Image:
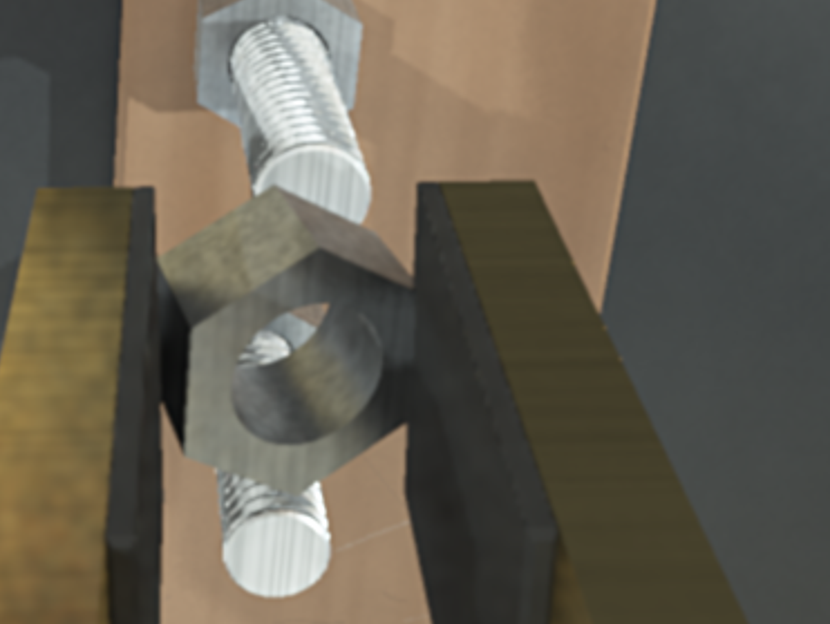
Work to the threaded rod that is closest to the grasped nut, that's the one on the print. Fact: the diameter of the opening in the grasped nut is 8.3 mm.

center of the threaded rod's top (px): (312, 199)
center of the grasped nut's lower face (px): (262, 300)
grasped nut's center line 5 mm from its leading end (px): (295, 354)
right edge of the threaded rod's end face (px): (370, 187)
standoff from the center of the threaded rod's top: 12.5 mm
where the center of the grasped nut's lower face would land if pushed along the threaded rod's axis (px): (244, 184)

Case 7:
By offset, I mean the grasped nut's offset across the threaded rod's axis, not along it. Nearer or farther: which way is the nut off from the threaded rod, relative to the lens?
Nearer

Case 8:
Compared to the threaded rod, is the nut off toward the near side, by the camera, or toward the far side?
Toward the near side, 2.0 mm.

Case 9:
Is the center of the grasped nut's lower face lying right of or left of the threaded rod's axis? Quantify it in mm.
left, 4.2 mm

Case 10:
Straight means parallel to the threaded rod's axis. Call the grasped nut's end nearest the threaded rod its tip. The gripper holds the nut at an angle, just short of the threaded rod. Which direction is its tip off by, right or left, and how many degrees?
Left, 14 degrees

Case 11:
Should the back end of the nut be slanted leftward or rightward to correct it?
It should be slanted leftward.
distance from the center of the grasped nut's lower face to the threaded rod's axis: 4.7 mm
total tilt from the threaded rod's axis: 15 deg
